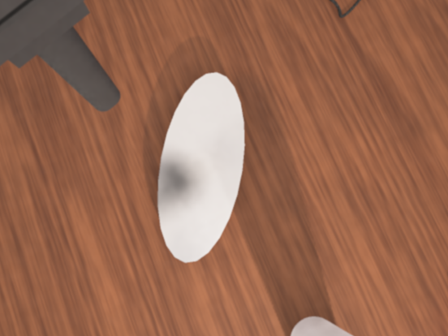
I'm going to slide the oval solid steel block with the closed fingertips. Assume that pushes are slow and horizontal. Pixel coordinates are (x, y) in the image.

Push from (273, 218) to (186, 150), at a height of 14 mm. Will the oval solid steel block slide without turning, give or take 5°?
Yes
